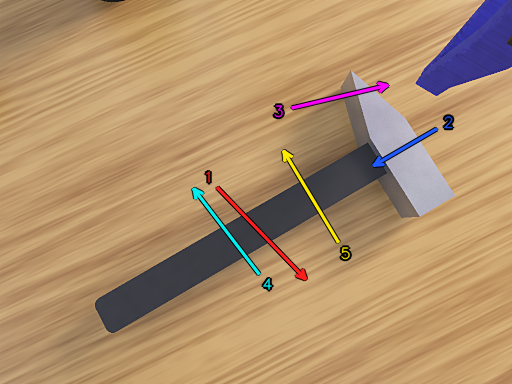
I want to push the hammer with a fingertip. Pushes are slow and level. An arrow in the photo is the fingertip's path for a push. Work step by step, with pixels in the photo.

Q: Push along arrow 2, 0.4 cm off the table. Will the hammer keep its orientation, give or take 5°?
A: Center of mass: [376, 163]
Path: [435, 129] to [374, 165]
The line of the push goes through the center of mass.
That leaves almost no lever to turn it.
Answer: Yes.
